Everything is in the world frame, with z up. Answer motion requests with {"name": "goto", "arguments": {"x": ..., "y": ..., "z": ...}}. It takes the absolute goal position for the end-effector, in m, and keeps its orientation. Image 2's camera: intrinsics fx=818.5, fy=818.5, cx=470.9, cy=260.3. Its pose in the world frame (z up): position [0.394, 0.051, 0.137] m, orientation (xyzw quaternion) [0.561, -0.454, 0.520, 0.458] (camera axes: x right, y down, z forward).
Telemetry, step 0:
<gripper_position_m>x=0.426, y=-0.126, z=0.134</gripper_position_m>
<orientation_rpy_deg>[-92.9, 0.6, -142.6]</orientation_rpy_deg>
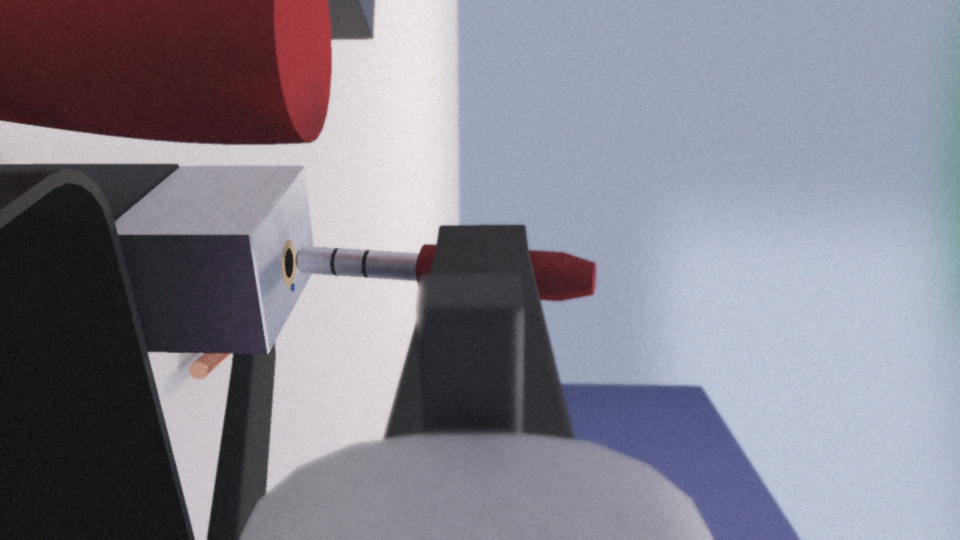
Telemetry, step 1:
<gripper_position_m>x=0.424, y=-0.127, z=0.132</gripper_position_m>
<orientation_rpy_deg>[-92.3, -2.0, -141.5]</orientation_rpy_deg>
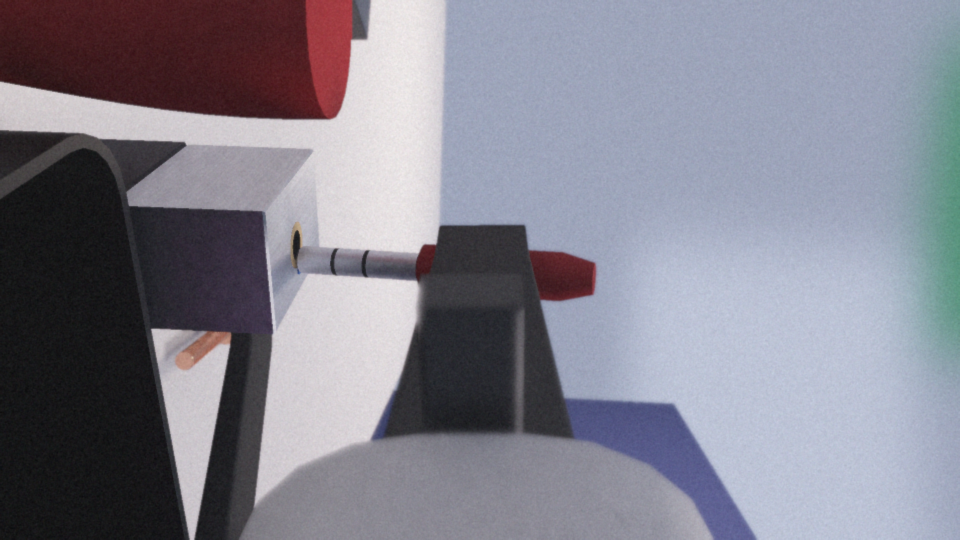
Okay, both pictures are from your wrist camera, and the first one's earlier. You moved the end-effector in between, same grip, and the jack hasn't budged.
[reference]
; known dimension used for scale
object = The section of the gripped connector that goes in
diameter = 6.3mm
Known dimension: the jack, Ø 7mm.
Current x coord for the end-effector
0.424
